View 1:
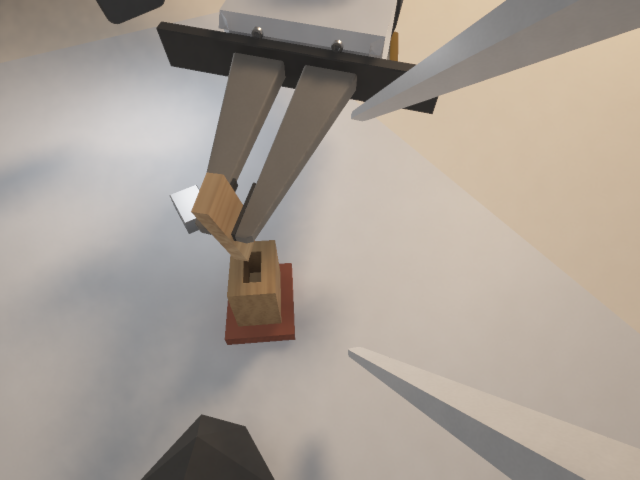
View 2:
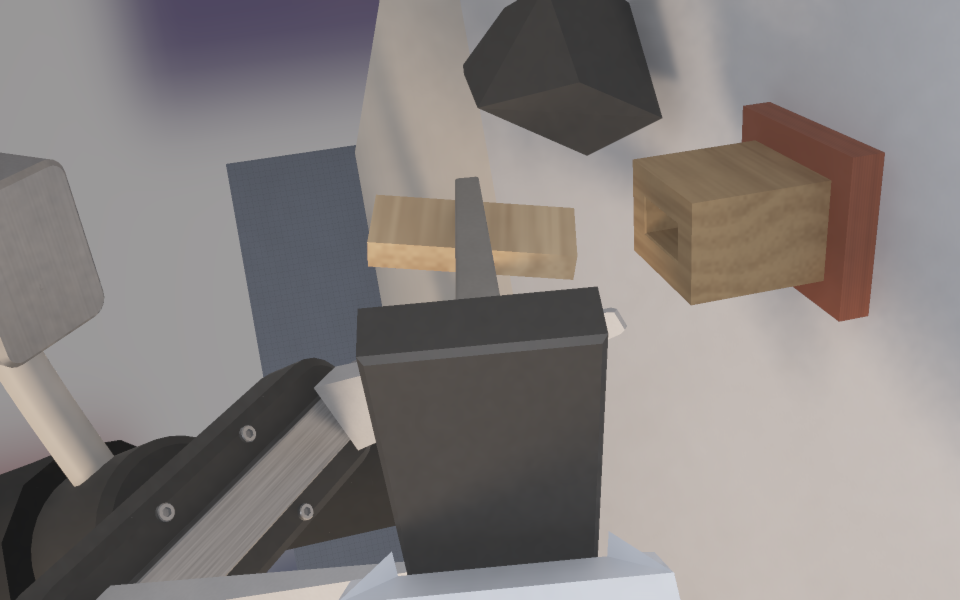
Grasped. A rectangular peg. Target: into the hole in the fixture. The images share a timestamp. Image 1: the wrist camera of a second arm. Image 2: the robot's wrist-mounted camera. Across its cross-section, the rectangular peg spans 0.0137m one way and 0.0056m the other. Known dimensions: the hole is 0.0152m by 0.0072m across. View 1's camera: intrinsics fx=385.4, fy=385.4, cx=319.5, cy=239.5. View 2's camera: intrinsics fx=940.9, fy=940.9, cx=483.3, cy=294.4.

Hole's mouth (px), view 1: [252, 266]
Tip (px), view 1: [246, 243]
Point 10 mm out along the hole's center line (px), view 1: [248, 252]
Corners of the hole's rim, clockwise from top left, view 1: [244, 252], [261, 251], [260, 281], [242, 282]
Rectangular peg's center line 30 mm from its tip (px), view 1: [216, 204]
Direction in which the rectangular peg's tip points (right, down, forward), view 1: [0.14, 0.41, 0.90]
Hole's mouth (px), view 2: [660, 229]
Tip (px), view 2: [573, 243]
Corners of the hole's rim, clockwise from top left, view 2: [644, 197], [677, 224], [677, 262], [644, 233]
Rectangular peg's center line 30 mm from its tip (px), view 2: [409, 232]
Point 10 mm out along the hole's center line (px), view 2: [608, 237]
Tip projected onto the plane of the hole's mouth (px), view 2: [658, 228]
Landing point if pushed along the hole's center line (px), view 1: [252, 268]
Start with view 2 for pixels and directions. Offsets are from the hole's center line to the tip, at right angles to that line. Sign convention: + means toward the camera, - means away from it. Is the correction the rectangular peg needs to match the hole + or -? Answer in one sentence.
The correction is +.
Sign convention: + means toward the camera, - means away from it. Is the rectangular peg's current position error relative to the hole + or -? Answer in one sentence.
The error is -.
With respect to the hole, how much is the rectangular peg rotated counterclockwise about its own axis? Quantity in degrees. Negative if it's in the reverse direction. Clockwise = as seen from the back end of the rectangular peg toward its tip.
-19
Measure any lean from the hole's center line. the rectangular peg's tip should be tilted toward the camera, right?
no
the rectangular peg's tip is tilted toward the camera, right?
yes
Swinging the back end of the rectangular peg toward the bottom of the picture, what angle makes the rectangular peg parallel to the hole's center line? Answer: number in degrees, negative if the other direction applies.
+13
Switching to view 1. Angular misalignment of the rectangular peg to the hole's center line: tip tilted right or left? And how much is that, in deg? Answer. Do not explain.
Right, 12°
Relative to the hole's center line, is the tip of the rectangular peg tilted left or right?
Right
